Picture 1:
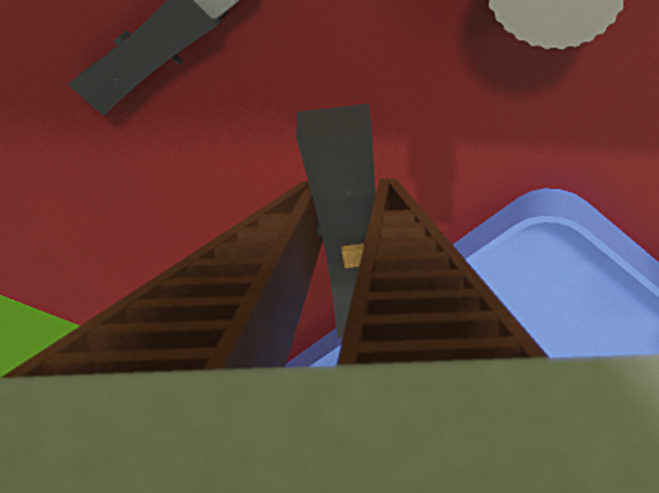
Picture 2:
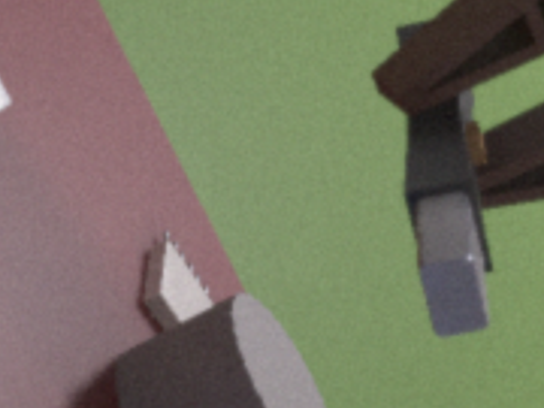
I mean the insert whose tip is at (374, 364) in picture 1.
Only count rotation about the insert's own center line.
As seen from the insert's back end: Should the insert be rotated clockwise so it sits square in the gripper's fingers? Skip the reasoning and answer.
yes

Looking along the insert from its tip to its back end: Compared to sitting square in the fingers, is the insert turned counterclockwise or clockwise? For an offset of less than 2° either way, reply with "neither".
clockwise
